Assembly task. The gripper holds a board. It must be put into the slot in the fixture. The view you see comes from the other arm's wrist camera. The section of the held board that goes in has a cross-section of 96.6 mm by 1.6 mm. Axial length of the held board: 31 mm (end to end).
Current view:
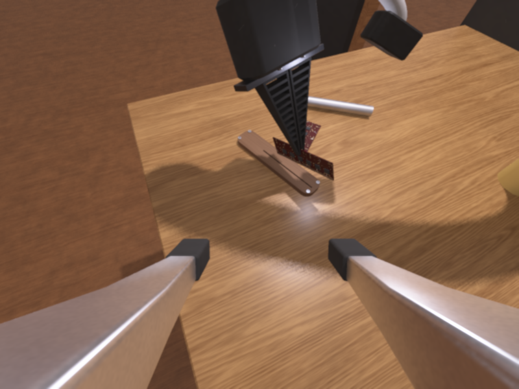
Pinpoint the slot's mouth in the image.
(286, 168)
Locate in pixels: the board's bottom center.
(303, 165)
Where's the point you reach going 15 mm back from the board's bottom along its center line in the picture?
(301, 157)
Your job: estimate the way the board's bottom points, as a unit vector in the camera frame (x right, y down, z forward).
[0.28, 0.59, 0.76]
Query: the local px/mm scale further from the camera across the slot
0.5
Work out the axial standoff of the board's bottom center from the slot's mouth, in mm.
26.3 mm
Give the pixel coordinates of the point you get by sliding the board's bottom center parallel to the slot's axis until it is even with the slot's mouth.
(299, 177)
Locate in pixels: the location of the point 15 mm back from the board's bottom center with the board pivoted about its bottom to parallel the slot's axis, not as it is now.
(305, 158)
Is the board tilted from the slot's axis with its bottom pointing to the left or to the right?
right
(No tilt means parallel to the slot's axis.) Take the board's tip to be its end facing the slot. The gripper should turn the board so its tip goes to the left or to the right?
So the tip goes to the left.
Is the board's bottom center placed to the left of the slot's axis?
no
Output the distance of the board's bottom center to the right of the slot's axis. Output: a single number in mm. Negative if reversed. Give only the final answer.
22.3
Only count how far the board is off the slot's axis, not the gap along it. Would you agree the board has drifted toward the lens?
Yes
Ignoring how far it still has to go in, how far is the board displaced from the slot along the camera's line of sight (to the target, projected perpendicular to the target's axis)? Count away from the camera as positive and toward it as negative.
-10.9 mm
